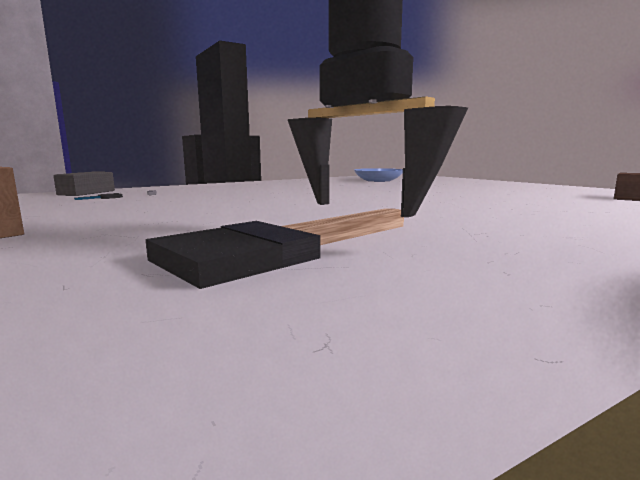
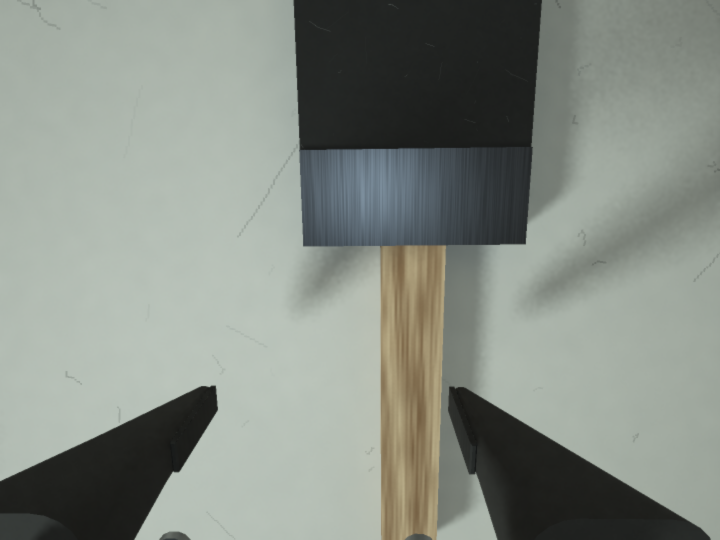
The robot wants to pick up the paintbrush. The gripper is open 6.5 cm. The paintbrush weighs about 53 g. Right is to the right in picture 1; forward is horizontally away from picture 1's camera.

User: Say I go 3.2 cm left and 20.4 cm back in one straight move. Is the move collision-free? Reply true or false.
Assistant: false
